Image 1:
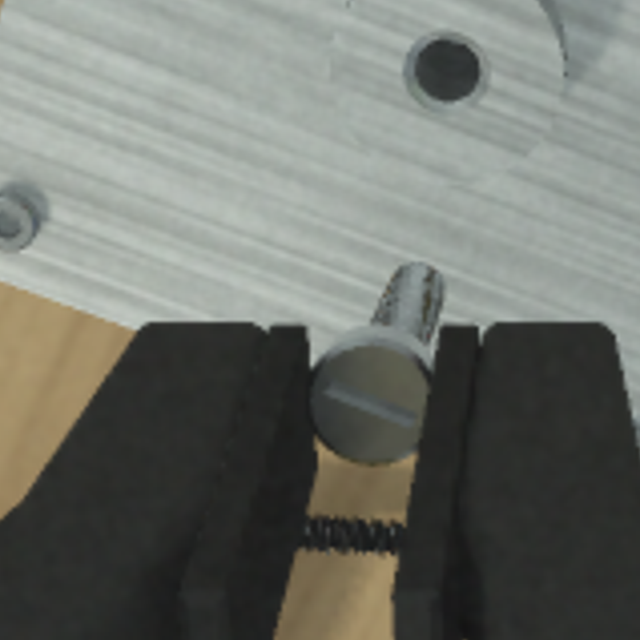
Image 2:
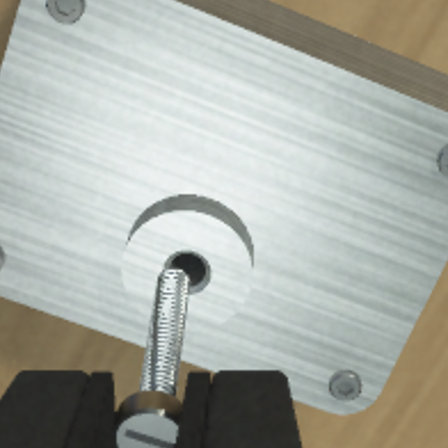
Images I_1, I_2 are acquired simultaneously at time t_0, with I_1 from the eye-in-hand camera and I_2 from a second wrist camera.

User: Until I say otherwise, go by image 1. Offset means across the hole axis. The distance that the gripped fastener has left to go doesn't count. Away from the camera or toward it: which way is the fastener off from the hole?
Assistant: away
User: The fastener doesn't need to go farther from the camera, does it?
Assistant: No, it doesn't.
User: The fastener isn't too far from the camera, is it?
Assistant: Yes, it is.
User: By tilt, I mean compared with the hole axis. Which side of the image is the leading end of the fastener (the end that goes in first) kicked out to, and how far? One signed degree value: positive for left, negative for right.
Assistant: -2°
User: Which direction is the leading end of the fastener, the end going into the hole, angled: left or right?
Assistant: right
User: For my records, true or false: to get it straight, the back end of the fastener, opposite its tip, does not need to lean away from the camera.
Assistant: False
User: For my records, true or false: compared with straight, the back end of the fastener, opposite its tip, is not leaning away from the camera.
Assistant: True
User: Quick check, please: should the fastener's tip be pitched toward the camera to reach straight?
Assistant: Yes
